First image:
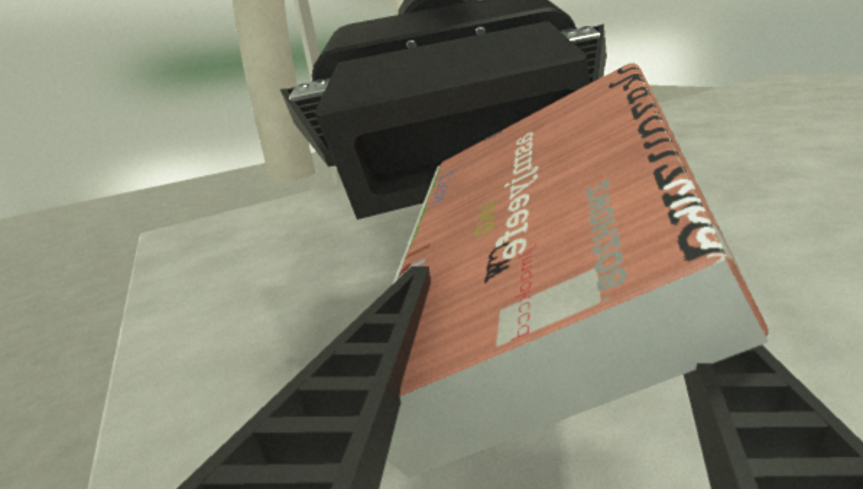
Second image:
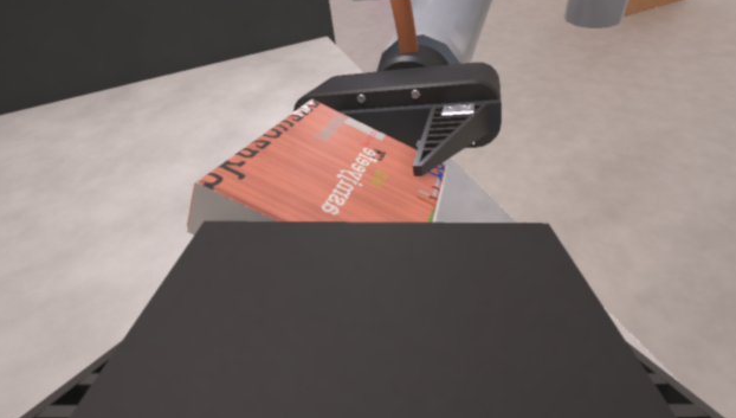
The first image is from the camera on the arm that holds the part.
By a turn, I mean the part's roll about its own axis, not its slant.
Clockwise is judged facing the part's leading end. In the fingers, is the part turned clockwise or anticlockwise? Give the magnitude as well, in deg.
30 degrees clockwise

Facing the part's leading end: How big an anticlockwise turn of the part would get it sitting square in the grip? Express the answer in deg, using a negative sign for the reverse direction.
+30

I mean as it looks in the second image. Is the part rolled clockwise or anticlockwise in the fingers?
clockwise

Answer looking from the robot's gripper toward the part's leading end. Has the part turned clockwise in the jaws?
no
